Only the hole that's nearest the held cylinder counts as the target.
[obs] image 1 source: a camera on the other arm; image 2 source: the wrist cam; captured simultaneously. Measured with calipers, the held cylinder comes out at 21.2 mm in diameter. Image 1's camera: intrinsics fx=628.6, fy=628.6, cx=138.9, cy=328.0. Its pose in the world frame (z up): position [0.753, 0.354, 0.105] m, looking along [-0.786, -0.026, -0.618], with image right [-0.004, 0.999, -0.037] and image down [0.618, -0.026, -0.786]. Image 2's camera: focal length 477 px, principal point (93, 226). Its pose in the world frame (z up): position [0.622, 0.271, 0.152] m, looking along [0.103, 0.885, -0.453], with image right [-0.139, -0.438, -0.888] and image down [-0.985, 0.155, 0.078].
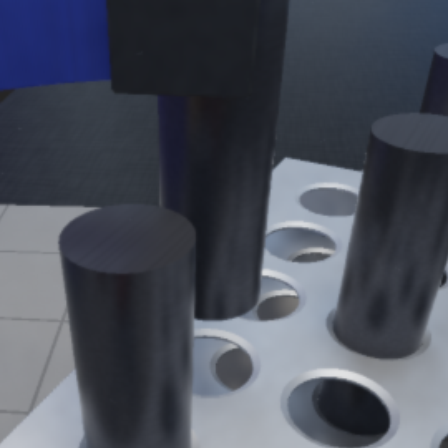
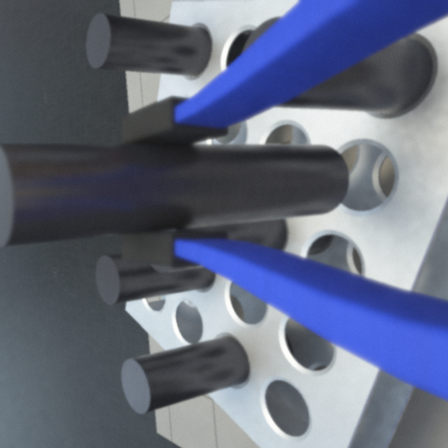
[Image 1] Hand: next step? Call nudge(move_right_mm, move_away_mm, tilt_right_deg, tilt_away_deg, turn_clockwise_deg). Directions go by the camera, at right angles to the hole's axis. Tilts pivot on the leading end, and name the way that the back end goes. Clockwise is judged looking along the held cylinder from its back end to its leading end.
nudge(0.0, 0.0, 0, 0, 0)
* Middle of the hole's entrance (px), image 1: (207, 361)
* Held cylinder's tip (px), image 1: (210, 291)
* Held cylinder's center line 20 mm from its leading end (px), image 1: (213, 207)
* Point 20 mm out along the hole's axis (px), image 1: (210, 291)
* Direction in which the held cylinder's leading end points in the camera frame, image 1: [0.04, 0.79, 0.62]
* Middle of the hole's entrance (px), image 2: (358, 177)
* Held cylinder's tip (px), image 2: (316, 179)
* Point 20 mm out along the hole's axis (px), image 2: (316, 180)
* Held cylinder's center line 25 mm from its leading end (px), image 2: (254, 182)
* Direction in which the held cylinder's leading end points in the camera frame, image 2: [0.89, -0.08, 0.45]
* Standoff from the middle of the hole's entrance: 20.0 mm
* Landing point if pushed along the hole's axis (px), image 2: (358, 177)
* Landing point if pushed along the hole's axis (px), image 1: (207, 361)
